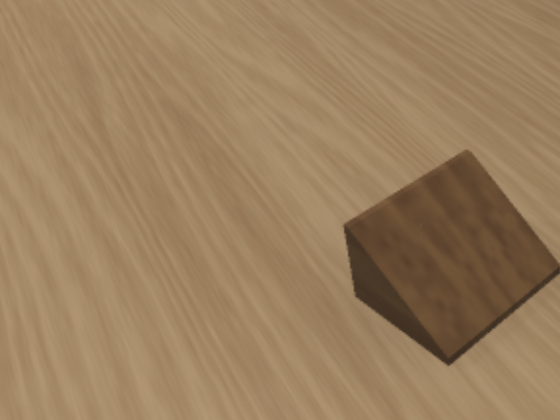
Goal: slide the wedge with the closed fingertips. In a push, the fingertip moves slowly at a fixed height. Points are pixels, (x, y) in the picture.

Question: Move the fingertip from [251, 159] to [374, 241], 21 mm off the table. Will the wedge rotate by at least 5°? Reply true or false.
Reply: true
